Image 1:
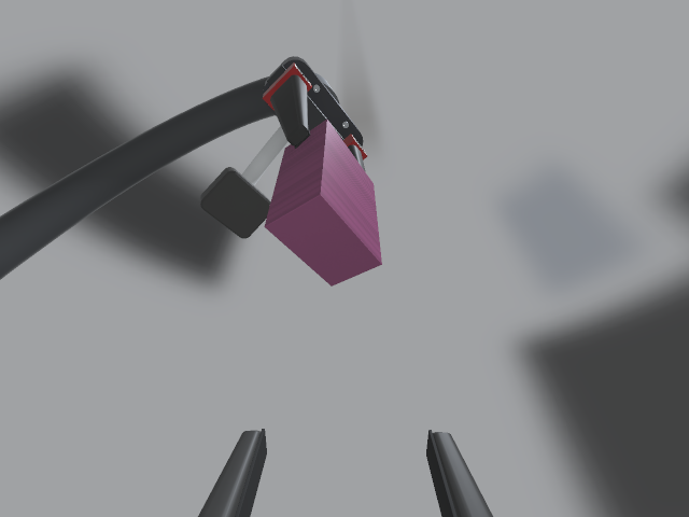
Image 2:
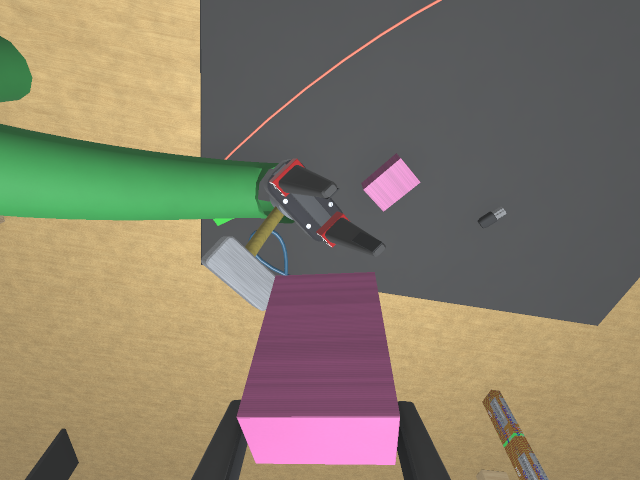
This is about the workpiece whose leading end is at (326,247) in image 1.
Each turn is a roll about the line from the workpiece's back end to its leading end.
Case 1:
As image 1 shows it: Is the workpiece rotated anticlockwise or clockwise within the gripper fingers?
Clockwise
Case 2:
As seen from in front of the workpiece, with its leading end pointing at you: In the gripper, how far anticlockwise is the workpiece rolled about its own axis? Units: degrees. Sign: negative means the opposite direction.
-5
